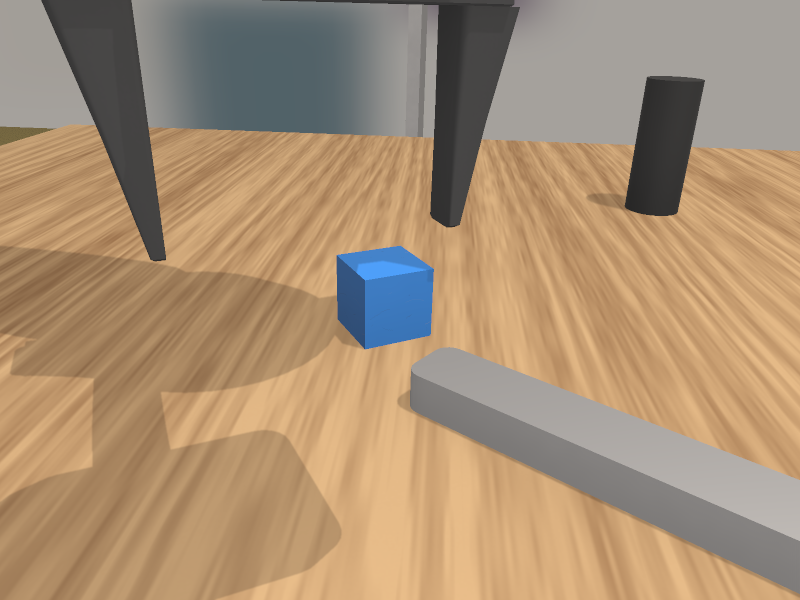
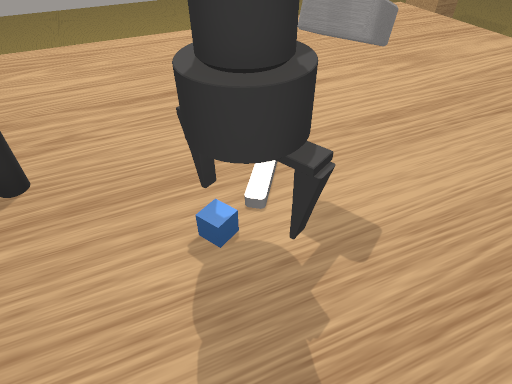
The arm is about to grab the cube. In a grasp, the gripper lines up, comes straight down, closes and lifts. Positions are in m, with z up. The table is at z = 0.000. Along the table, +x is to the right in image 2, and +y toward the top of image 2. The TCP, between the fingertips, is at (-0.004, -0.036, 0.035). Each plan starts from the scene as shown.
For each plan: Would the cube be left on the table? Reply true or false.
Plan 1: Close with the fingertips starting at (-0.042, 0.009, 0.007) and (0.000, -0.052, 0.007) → false
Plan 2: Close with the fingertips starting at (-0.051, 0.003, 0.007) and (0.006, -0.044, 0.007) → false
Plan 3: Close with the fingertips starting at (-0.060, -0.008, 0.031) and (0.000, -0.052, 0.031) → true
